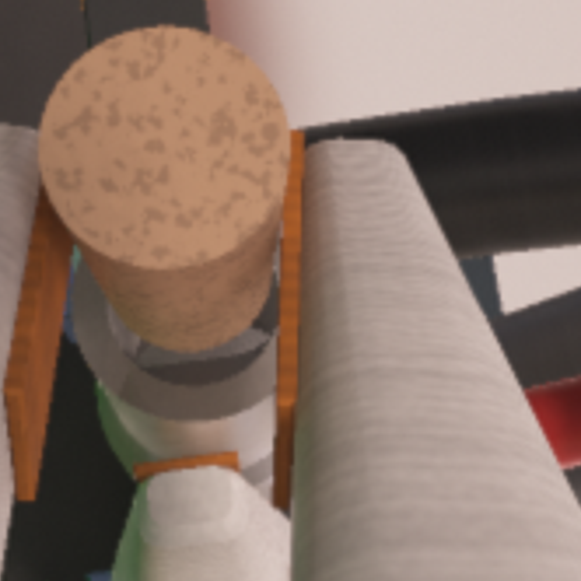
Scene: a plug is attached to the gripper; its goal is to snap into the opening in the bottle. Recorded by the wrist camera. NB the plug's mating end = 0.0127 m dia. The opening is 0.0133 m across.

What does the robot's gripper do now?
It's lined up and straight, so slide it straight in.
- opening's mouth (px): [193, 300]
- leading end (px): [187, 268]
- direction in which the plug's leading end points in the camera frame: [-0.05, 0.19, 0.98]

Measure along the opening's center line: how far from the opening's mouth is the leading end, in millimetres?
Unclear when looking along the axis: probably 6 to 20 mm. A side view would help.
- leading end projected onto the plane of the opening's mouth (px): [193, 300]
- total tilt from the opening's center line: 0°
